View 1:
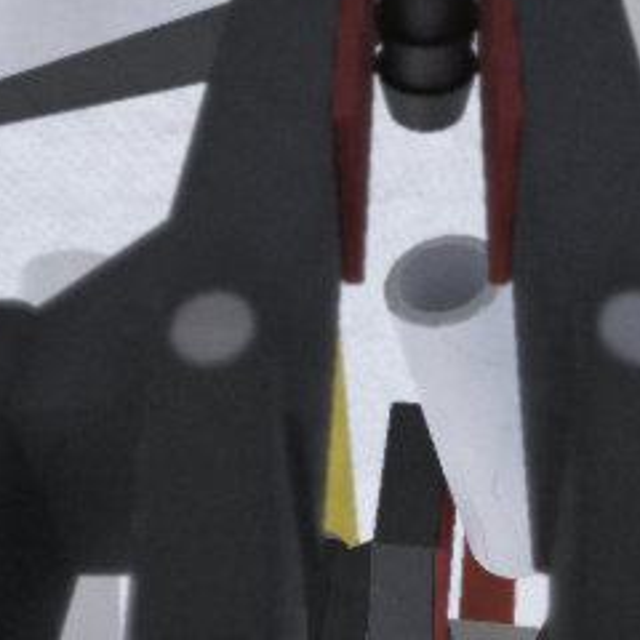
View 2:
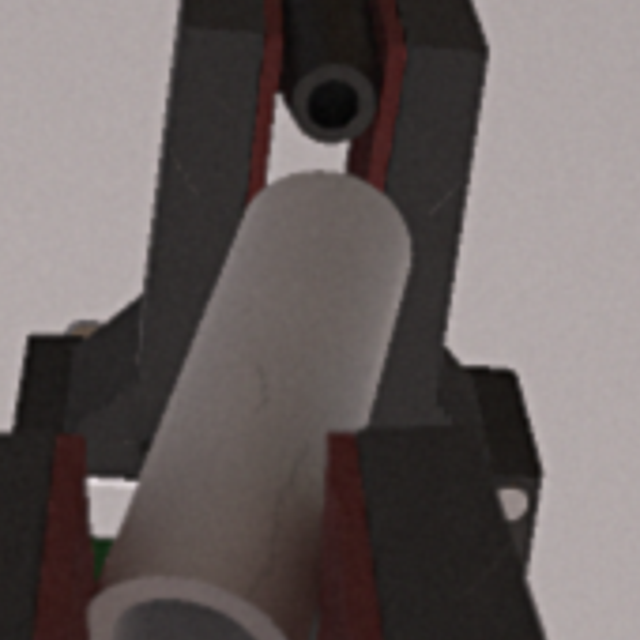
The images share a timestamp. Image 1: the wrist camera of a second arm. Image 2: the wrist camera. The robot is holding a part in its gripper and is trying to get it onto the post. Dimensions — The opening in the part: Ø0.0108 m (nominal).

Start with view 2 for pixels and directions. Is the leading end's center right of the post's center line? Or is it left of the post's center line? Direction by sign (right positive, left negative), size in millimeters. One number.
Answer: -2

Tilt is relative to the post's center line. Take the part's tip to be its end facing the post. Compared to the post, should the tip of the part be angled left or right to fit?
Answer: Left.

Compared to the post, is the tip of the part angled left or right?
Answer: Right.

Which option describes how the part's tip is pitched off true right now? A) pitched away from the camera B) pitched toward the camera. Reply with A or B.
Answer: B

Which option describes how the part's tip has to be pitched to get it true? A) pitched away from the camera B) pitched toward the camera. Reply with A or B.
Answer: A

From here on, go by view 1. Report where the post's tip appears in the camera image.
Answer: (426, 105)

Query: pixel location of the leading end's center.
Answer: (443, 277)

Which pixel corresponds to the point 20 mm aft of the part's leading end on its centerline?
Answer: (478, 391)

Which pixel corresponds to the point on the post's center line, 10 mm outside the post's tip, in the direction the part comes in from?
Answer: (426, 174)

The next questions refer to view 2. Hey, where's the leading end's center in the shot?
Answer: (325, 245)

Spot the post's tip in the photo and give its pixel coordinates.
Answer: (333, 105)

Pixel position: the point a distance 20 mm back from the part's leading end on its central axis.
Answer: (276, 392)

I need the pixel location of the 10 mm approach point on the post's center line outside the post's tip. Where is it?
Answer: (338, 153)

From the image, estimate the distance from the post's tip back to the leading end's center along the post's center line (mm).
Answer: 26

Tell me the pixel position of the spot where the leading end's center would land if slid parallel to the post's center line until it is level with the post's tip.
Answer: (312, 106)

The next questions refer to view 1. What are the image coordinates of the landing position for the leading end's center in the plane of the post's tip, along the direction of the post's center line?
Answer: (446, 107)

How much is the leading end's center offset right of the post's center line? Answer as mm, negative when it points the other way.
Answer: 2
